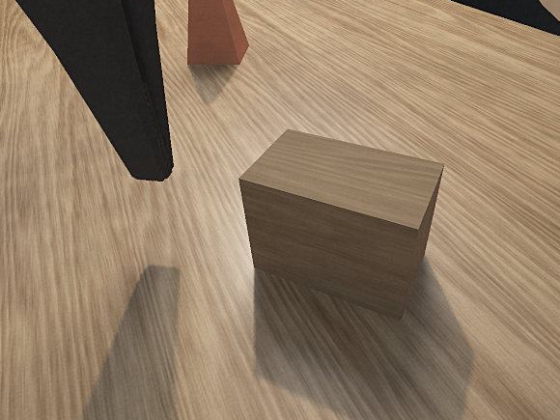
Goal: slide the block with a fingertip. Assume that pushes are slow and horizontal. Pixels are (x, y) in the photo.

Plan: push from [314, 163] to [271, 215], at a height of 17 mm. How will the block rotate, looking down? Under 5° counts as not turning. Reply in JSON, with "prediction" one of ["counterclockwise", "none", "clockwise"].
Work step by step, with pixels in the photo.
In the photo, it goes mostly down.
The center of mass is at [341, 220]. Projected to the push's height, it's at [340, 232].
The push's line passes left of the center of mass.
Pushing down, left of the center of mass, turns it counterclockwise.
Answer: {"prediction": "counterclockwise"}
